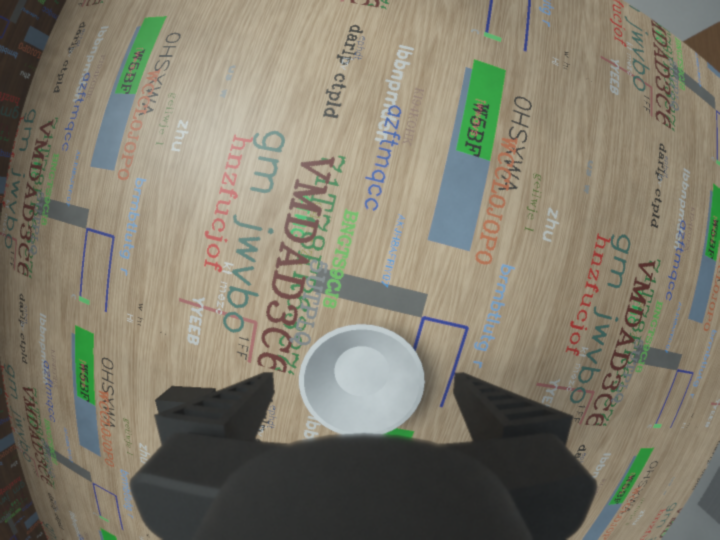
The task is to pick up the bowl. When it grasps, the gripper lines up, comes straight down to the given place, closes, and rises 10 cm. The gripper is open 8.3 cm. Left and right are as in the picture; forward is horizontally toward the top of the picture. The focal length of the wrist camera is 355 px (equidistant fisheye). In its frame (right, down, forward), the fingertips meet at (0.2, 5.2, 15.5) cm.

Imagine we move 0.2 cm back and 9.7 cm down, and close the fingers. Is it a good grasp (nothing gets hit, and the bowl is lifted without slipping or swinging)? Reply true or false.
false

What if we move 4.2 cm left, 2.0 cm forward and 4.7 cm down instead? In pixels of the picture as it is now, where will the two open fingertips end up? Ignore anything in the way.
(223, 314) and (362, 317)

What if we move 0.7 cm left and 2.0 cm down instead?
(270, 366) and (431, 367)
